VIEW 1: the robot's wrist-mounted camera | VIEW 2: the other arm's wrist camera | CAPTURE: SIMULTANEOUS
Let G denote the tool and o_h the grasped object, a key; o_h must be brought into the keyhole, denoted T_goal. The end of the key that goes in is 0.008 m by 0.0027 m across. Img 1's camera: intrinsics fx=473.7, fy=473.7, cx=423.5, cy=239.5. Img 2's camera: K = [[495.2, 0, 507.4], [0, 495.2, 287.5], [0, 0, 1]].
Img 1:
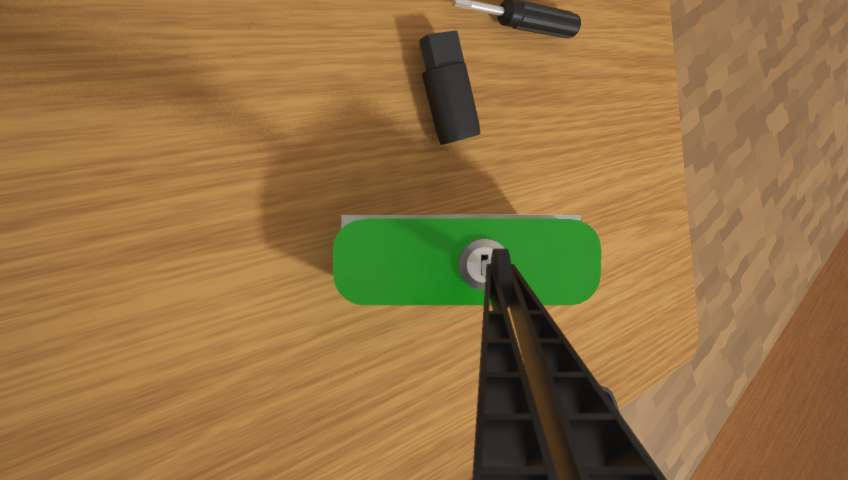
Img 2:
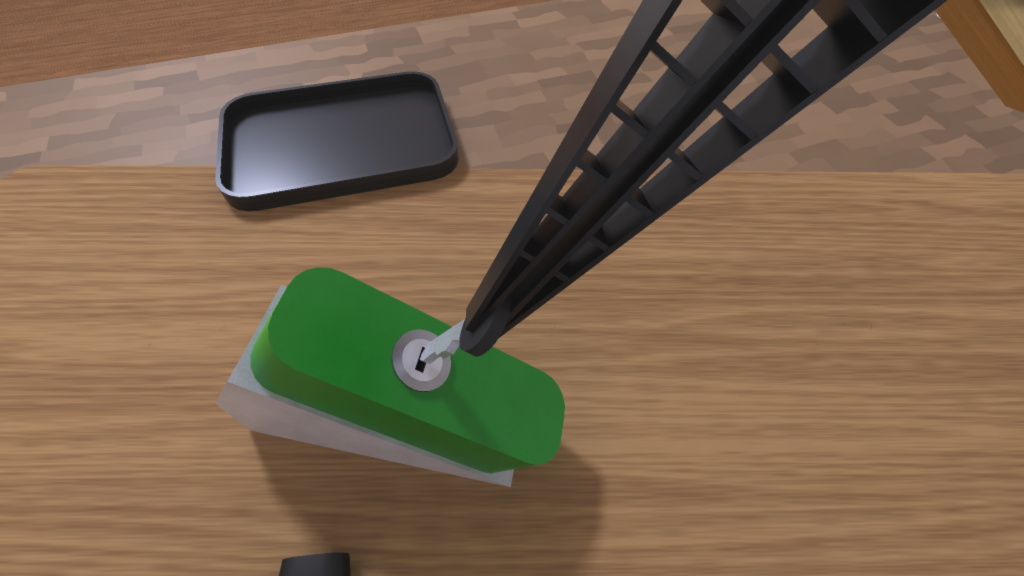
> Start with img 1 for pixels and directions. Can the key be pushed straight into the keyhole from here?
Yes. It's lined up and straight, so guide it straight in.

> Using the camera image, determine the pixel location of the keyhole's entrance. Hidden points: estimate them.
(484, 264)

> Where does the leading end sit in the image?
(485, 265)

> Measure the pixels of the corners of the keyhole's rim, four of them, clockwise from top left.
(480, 254), (488, 254), (488, 275), (480, 275)

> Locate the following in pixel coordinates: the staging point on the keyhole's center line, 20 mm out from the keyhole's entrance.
(492, 271)

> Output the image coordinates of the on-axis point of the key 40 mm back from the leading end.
(502, 279)

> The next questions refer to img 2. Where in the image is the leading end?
(424, 358)

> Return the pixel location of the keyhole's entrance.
(422, 359)

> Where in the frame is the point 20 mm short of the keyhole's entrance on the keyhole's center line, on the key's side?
(451, 341)

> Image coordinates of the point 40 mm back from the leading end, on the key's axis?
(490, 317)

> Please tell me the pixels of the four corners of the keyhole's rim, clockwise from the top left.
(422, 346), (430, 350), (423, 373), (414, 369)

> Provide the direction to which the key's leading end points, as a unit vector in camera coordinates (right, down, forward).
[-0.55, 0.37, 0.75]

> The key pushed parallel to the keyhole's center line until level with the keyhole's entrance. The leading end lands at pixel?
(422, 359)

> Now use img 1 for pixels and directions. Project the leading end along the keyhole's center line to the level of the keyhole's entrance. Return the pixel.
(484, 265)
